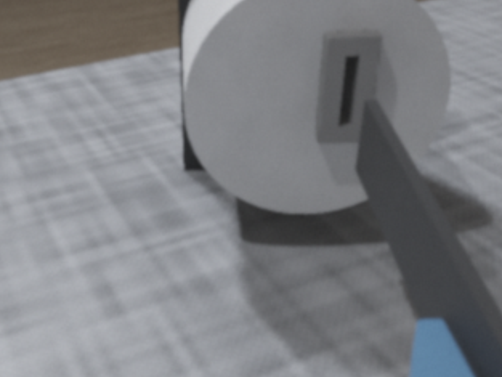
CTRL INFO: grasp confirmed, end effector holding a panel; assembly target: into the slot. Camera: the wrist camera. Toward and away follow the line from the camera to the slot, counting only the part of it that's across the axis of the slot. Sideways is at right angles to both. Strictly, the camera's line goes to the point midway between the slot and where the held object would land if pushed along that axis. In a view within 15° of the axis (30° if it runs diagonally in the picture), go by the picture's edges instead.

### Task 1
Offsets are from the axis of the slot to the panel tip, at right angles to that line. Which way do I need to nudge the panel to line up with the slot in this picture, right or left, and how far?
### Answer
Right, 1.3 mm
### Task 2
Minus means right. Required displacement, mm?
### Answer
-1.3 mm
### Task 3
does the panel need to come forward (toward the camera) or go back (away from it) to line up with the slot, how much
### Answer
forward, 2.1 mm
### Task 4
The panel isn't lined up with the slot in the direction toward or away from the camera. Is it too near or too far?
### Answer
Too far
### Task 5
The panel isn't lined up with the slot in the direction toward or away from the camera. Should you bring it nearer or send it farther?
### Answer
Nearer
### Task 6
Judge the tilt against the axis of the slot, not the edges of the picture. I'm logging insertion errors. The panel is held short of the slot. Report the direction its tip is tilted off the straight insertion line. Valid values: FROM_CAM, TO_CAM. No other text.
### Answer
TO_CAM
